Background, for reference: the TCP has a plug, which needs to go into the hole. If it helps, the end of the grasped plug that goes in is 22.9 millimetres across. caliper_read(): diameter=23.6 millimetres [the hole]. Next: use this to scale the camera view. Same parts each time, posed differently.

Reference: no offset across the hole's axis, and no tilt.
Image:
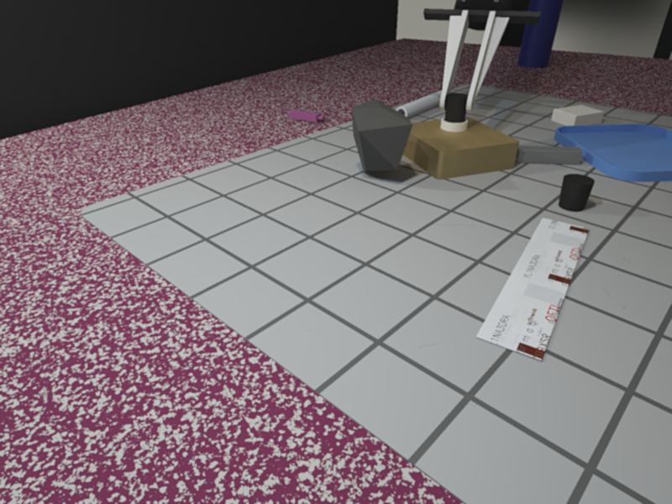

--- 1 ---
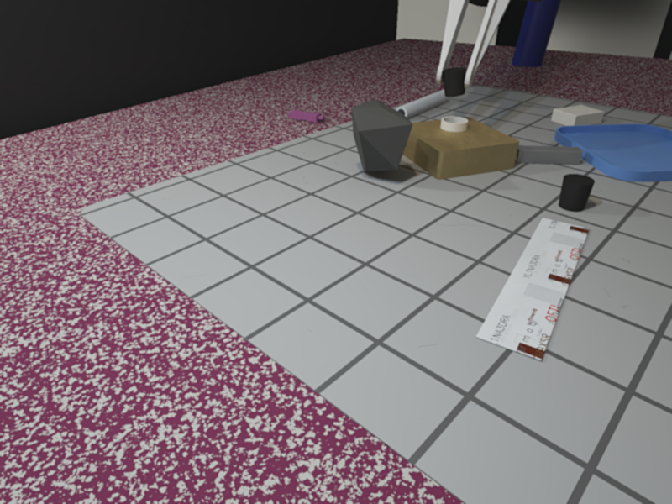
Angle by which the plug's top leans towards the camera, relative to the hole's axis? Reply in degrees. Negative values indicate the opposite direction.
-1
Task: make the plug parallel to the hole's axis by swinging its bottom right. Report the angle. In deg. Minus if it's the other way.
-10
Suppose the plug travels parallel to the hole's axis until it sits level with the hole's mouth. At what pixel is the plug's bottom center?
[452, 118]
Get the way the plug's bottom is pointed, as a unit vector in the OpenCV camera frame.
[0.17, 0.87, 0.46]
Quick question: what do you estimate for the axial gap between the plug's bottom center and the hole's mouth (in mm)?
25.0 mm
